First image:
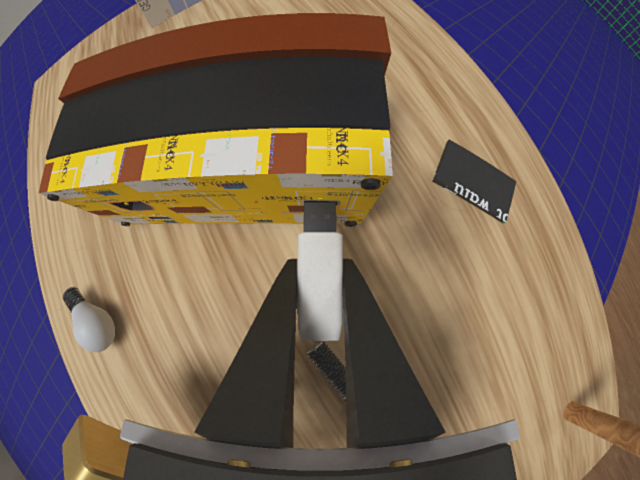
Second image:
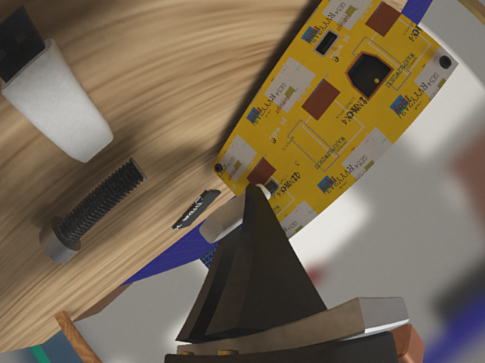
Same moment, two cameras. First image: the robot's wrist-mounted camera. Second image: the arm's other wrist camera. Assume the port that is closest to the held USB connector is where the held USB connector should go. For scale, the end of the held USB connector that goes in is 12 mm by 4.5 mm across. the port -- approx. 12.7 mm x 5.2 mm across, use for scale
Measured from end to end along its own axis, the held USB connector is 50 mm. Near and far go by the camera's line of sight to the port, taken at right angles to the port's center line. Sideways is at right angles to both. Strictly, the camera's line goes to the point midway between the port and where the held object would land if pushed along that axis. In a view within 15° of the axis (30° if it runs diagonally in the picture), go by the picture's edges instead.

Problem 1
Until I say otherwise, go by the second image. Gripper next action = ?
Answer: It's lined up and straight, so guide it straight in.
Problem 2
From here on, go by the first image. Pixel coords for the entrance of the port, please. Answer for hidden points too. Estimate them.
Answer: (320, 202)
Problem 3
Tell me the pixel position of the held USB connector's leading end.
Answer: (319, 203)
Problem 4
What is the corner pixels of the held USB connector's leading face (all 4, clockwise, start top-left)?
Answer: (303, 201), (336, 201), (335, 205), (304, 205)
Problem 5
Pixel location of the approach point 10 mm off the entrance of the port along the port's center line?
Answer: (320, 228)
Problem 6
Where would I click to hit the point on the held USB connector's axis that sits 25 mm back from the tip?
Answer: (319, 269)
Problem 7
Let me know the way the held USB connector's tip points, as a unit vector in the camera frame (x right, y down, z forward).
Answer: [0.00, -0.99, 0.15]
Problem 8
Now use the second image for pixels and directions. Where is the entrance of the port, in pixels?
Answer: (268, 190)
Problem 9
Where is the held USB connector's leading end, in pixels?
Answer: (268, 190)
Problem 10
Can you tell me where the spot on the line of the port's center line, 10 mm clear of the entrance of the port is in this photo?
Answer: (259, 196)
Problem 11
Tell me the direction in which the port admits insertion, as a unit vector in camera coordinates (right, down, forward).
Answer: [0.55, -0.28, 0.79]
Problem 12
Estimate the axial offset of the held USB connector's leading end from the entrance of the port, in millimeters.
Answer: 0.2
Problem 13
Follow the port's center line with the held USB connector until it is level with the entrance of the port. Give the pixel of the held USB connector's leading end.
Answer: (268, 190)
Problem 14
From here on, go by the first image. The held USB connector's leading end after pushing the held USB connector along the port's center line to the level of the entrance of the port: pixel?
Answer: (320, 202)
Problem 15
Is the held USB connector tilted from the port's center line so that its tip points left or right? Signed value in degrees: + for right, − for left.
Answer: -1
